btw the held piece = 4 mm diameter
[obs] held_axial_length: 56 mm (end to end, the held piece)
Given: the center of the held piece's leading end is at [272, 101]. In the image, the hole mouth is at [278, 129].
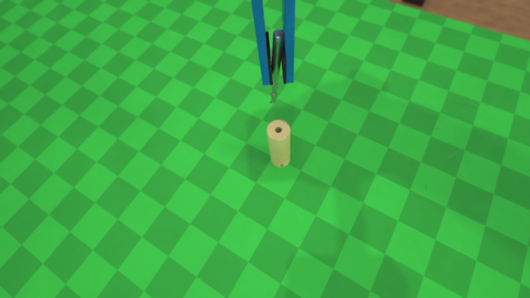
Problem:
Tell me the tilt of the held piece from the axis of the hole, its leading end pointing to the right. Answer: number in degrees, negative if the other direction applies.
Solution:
-5
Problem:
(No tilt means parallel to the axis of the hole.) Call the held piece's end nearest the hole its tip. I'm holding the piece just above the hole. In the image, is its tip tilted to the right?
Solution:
No
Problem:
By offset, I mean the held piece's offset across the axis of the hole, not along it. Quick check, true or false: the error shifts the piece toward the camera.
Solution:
False
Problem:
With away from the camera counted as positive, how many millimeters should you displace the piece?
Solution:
-2.8 mm
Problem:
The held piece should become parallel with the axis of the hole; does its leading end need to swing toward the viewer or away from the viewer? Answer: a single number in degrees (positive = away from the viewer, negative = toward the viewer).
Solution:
-10
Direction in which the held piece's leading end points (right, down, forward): [-0.02, 0.28, 0.96]
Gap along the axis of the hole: 27.0 mm
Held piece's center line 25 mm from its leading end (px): [274, 78]
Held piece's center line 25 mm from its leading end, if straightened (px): [269, 70]
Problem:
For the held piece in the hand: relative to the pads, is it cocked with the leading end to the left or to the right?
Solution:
Left
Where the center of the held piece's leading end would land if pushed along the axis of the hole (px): [275, 126]
